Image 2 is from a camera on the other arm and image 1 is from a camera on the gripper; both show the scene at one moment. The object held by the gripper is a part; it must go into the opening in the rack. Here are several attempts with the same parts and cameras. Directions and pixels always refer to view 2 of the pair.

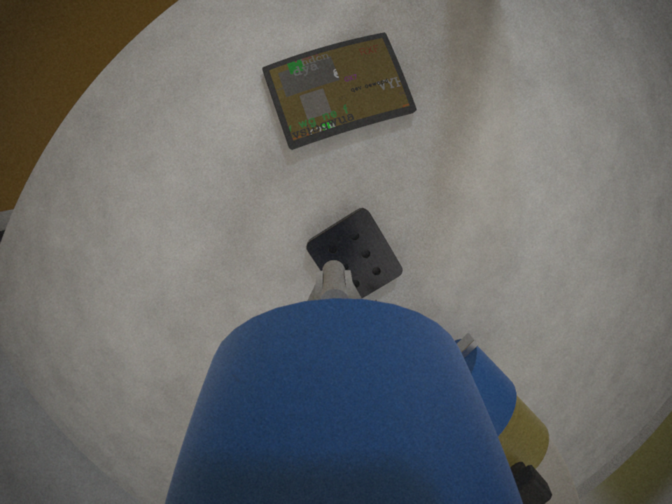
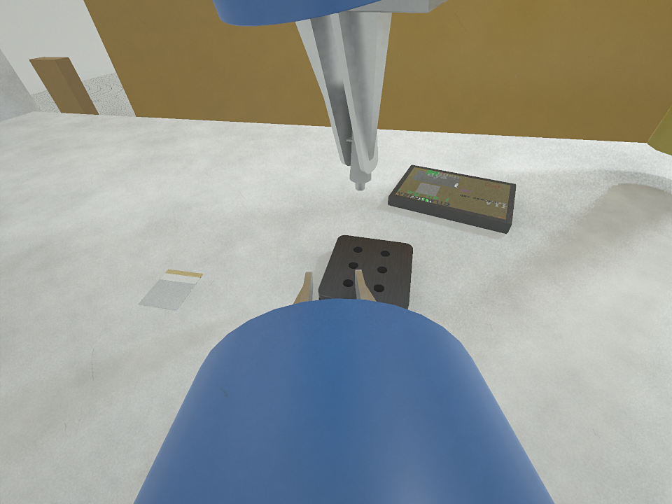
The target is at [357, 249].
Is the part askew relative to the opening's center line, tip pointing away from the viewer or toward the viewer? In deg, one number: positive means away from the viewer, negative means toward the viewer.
0
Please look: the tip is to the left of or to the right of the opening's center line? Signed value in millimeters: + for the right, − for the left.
0.0
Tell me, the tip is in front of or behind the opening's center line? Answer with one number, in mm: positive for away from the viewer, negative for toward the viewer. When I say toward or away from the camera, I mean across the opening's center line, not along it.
0.0
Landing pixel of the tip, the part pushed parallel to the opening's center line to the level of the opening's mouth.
[357, 249]

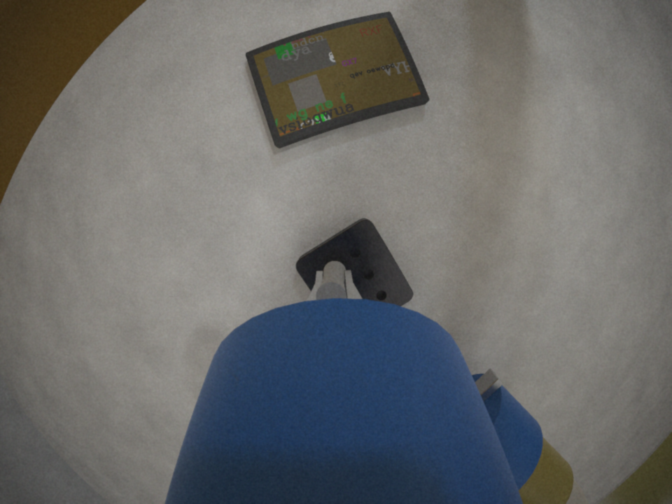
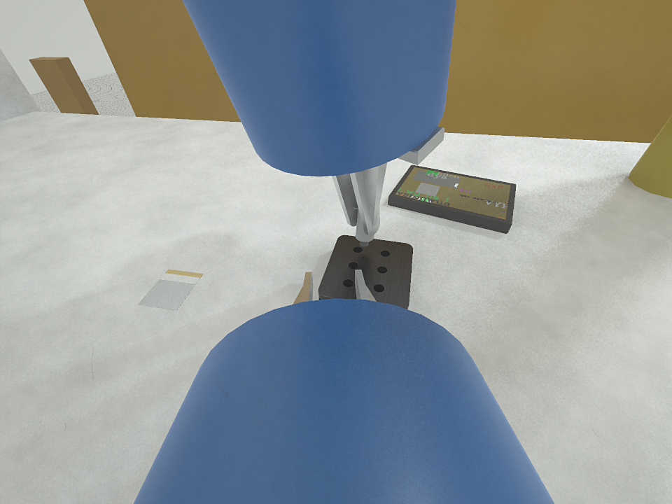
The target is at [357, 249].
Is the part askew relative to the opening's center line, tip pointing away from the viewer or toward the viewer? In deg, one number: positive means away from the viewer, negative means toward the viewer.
-2
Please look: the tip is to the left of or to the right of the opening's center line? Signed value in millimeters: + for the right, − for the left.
4.3
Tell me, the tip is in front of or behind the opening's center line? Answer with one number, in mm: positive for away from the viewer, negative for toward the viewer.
-1.6
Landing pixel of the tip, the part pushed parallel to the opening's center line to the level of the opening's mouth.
[363, 251]

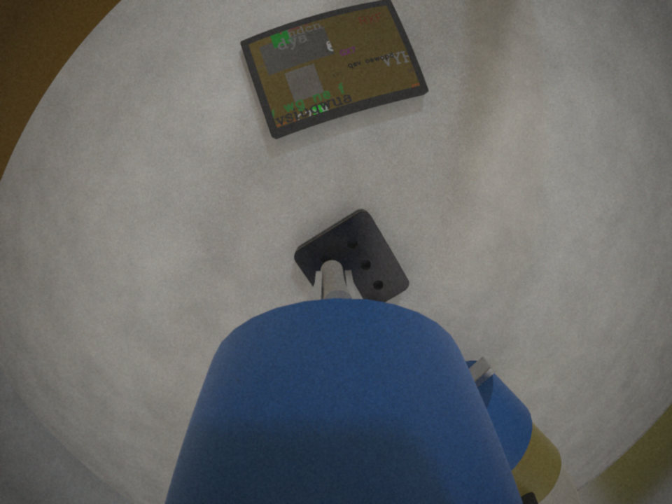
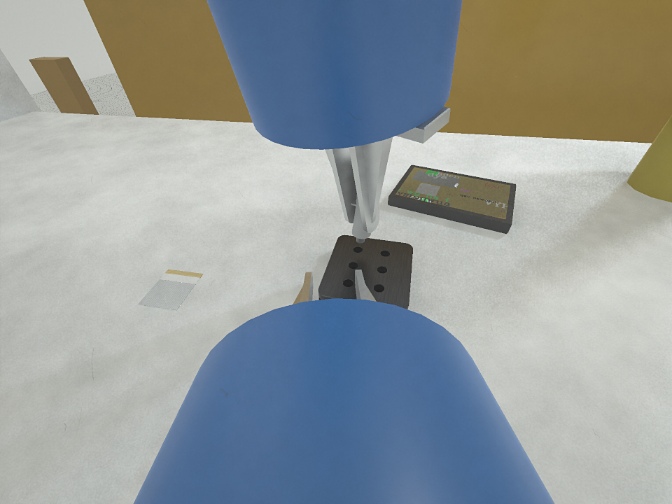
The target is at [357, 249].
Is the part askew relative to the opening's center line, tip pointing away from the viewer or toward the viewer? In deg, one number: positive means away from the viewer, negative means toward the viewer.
0
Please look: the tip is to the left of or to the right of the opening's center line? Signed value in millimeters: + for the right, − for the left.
1.4
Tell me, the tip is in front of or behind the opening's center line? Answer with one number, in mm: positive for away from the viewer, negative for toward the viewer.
-3.1
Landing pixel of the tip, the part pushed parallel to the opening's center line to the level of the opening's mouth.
[359, 252]

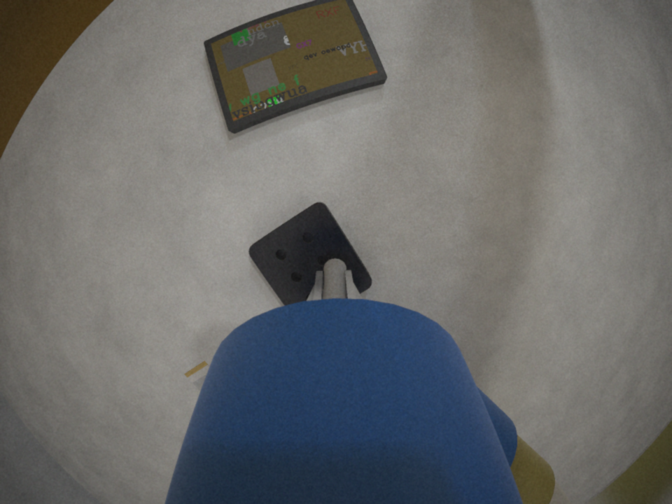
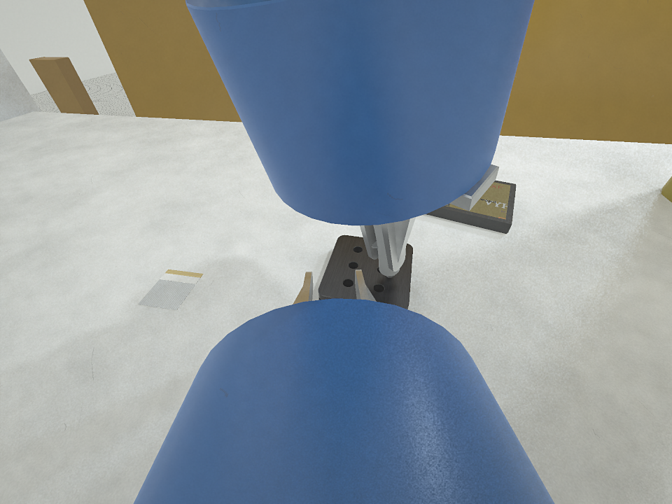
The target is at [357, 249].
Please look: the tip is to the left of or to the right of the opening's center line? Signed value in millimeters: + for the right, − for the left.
22.5
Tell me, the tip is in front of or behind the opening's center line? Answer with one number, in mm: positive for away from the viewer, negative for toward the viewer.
-23.2
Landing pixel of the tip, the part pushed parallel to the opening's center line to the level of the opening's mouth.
[389, 276]

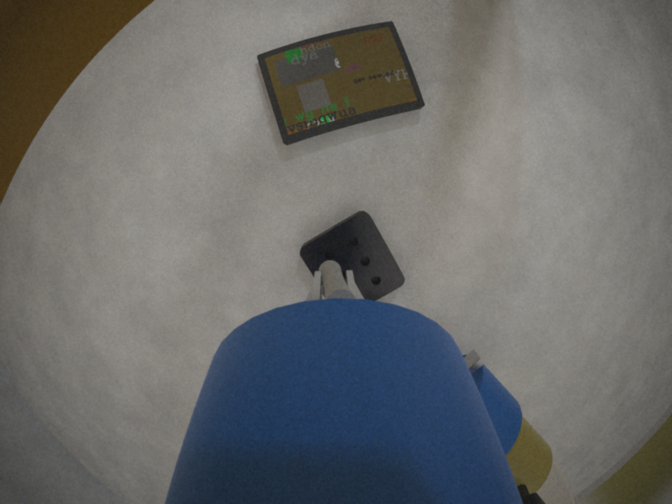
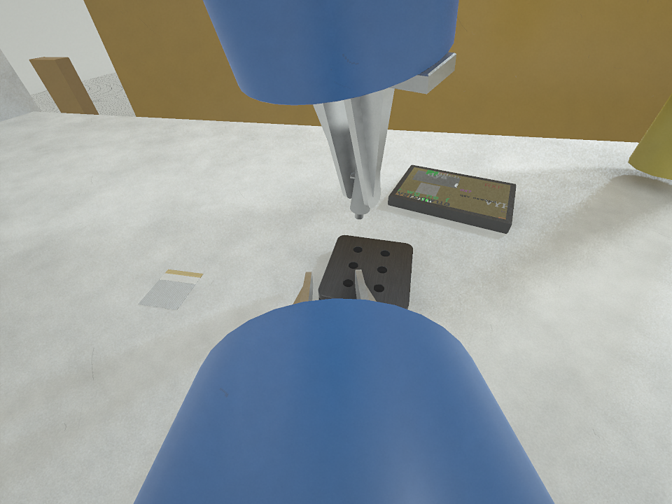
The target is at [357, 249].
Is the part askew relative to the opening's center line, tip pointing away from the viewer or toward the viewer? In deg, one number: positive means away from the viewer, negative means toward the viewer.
4
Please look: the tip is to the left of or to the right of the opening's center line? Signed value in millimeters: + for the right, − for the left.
-0.1
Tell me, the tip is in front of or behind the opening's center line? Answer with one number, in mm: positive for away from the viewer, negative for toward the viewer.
-0.2
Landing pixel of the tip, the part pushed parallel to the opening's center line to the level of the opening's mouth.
[357, 249]

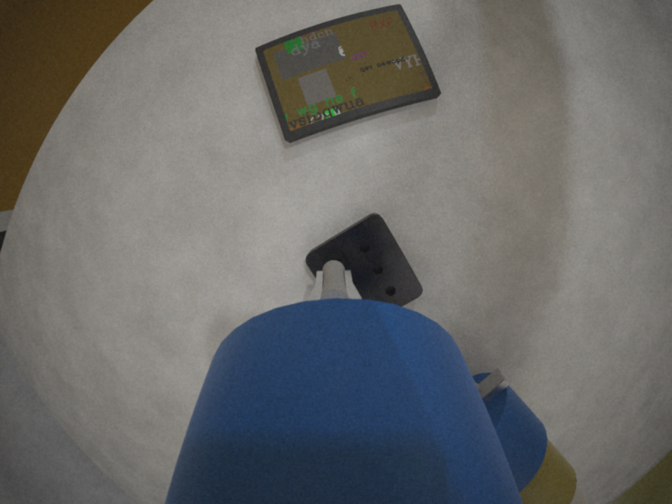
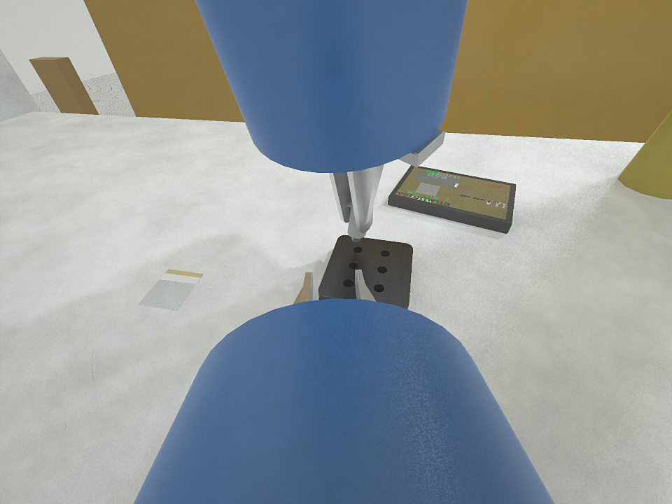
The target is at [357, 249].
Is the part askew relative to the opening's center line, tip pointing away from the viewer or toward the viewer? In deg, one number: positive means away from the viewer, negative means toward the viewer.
4
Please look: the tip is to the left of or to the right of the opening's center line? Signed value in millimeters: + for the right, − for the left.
-1.6
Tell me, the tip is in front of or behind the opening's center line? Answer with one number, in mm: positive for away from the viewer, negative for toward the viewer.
1.1
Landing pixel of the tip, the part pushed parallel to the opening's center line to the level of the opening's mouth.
[355, 248]
